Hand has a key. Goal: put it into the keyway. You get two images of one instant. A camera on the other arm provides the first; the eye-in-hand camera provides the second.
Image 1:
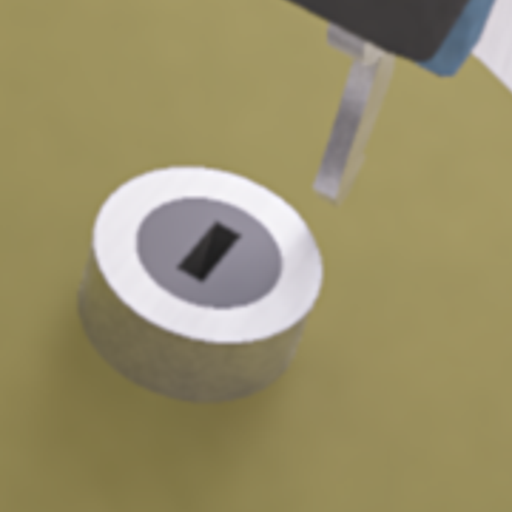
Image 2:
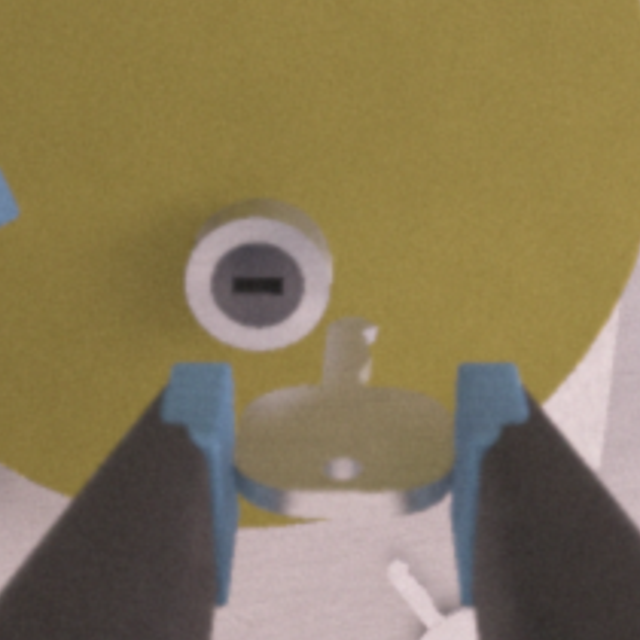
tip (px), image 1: [332, 195]
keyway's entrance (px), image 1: [209, 251]
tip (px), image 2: [353, 323]
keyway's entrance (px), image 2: [257, 285]
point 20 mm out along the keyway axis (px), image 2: [247, 354]
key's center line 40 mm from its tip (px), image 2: [342, 482]
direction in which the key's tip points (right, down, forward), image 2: [0.03, -0.51, 0.86]
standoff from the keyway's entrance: 0.2 mm
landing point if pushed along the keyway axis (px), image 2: [353, 322]
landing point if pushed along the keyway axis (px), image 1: [331, 197]
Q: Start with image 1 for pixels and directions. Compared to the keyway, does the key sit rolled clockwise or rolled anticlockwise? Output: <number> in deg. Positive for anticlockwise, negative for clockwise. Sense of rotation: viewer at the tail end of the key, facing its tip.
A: 0.7
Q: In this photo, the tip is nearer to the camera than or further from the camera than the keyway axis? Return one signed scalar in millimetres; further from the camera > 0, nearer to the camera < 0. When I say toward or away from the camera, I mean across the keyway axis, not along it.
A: 10.7
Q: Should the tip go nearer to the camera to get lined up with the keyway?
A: yes
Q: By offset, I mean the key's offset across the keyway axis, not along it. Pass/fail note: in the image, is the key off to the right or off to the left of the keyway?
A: Off to the right
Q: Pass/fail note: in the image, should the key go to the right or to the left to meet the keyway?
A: To the left
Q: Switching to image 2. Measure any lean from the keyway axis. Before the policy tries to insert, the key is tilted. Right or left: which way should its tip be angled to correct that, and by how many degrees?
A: Left, 2.0 degrees
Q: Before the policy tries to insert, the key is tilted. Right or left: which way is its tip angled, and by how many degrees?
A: Right, 2.0 degrees
